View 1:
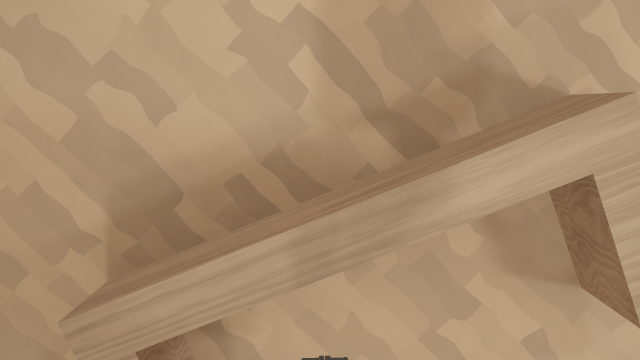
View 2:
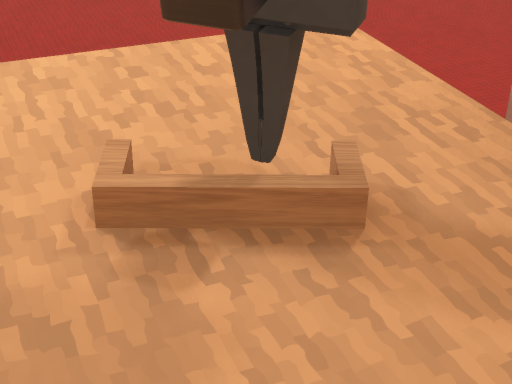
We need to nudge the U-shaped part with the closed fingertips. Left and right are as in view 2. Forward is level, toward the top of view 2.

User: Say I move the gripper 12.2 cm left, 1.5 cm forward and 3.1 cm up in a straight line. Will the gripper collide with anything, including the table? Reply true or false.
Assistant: false
